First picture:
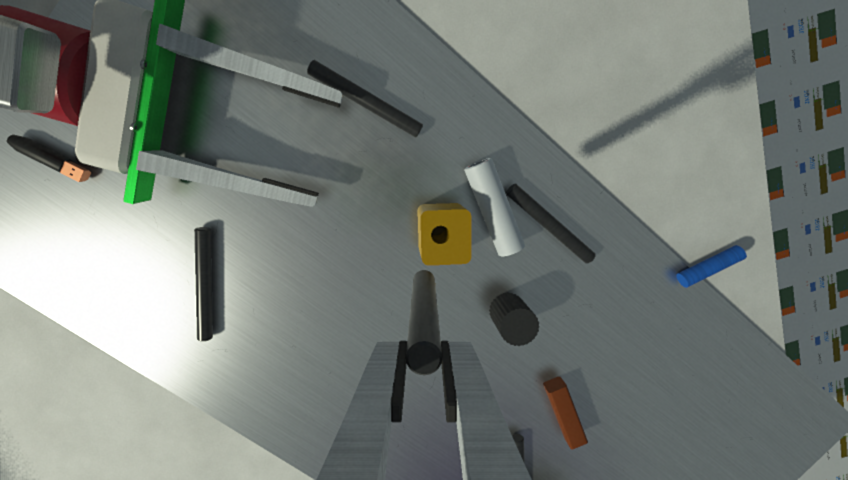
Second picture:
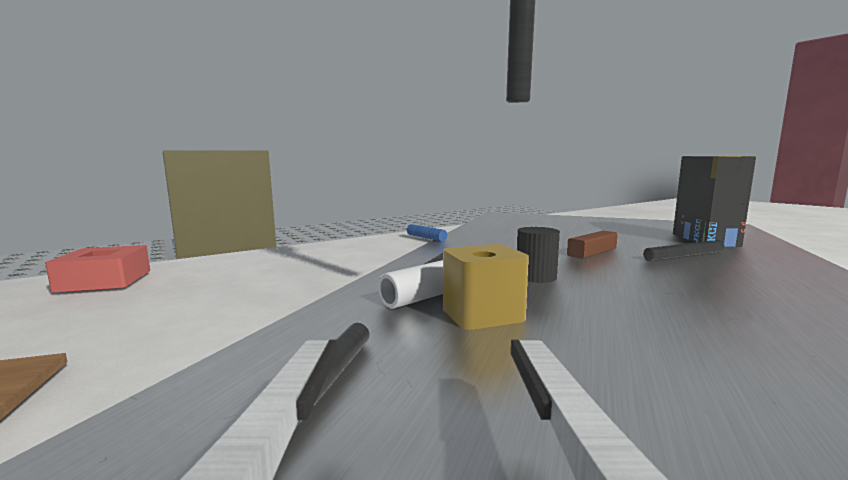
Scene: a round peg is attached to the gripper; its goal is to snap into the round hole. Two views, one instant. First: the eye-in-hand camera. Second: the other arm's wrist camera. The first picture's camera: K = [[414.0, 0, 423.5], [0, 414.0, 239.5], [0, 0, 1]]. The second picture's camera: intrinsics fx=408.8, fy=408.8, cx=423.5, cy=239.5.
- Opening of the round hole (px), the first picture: x=440, y=234
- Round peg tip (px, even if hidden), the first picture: x=424, y=280
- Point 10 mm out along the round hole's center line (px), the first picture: x=442, y=238
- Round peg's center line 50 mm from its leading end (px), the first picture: x=424, y=320
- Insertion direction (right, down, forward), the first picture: [-0.07, -0.20, 0.98]
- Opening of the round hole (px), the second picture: x=484, y=254
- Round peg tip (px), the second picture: x=517, y=102
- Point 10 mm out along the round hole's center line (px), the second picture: x=484, y=234
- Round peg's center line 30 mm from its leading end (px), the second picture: x=521, y=24
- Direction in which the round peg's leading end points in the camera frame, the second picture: [0.01, 0.96, 0.27]
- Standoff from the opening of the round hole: 69 mm
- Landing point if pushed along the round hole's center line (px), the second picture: x=512, y=260
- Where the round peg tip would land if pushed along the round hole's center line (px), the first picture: x=416, y=246
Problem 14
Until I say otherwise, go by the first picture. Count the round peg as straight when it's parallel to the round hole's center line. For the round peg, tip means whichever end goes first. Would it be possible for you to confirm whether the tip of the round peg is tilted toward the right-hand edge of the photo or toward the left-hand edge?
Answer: It is tilted toward the right-hand edge.
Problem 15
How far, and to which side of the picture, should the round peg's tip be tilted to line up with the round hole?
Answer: 3.9° to the left
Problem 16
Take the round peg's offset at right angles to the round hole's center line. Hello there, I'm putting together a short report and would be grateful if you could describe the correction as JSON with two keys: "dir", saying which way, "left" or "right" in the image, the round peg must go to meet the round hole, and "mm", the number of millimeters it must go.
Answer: {"dir": "right", "mm": 15}
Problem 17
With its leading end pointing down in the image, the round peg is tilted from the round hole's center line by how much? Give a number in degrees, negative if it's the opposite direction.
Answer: 1.6
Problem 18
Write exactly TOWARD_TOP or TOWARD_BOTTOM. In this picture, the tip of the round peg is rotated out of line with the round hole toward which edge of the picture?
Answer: TOWARD_BOTTOM
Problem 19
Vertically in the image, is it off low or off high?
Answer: Low
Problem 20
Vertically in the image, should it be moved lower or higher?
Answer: Higher
